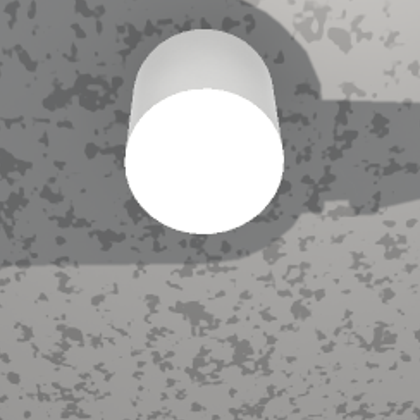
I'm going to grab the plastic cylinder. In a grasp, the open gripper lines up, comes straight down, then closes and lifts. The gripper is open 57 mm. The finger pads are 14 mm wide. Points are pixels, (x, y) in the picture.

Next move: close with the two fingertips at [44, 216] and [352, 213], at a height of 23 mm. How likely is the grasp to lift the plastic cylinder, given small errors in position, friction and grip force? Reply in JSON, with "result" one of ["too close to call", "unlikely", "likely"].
{"result": "too close to call"}
